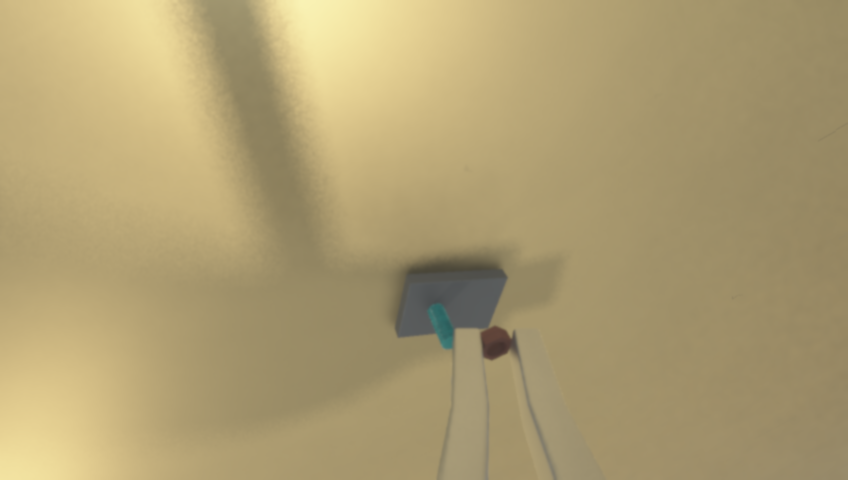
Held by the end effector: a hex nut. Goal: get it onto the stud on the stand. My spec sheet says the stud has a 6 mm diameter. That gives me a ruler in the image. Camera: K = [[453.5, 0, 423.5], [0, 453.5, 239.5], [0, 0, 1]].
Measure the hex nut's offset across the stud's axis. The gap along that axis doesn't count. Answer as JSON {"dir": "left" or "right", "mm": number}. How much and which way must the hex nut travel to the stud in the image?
{"dir": "left", "mm": 12.3}

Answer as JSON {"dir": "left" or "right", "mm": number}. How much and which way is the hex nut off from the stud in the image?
{"dir": "right", "mm": 12.3}
